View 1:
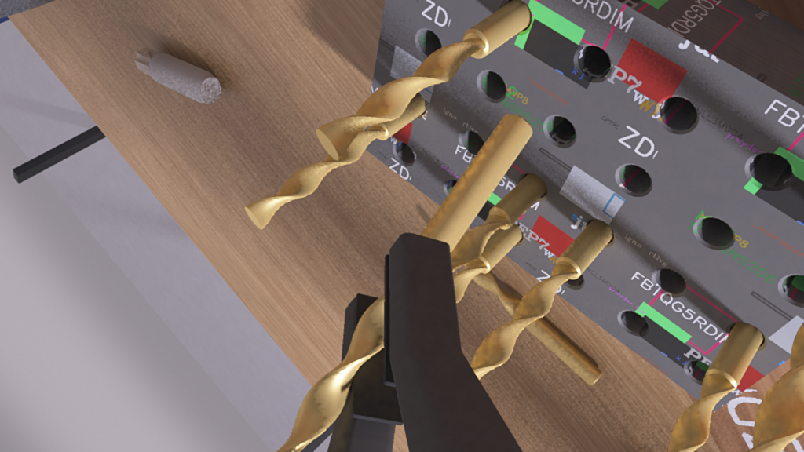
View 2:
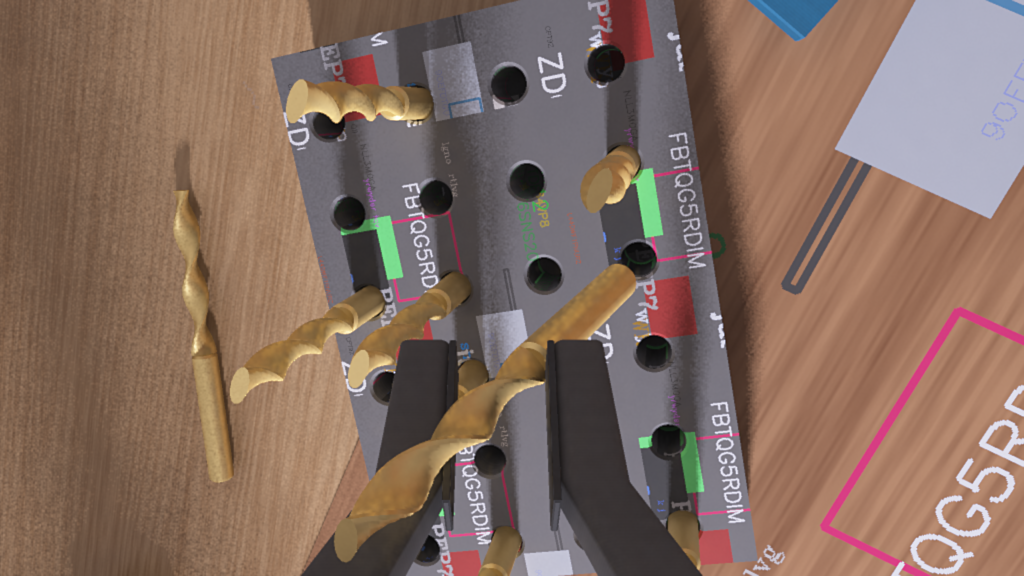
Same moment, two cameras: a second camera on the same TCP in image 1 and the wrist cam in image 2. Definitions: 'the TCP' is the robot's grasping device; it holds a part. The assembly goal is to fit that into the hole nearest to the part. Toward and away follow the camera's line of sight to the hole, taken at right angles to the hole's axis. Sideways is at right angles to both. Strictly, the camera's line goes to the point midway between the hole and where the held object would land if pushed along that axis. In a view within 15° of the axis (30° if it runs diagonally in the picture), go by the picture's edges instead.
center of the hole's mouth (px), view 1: (592,63)
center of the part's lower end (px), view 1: (519,123)
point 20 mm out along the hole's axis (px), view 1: (545,103)
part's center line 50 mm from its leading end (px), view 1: (381,321)
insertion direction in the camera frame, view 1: [0.65, -0.55, 0.53]
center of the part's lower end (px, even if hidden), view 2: (620,279)
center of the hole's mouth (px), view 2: (638,260)
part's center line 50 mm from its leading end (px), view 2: (493,400)
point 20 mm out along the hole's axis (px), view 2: (634,277)
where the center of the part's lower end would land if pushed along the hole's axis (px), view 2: (627,256)
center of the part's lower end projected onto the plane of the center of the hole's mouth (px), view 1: (584,68)
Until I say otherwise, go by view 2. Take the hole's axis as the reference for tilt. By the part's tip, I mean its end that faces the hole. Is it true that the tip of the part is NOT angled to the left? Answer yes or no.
yes
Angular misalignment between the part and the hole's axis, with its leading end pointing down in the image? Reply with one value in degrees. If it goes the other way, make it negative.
-10
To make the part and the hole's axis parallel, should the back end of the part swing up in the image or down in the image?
up
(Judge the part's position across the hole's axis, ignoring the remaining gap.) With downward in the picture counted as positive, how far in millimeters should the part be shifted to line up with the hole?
+1 mm
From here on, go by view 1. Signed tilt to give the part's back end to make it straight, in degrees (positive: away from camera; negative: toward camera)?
-16°
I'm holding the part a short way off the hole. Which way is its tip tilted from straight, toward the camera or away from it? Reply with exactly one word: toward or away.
toward
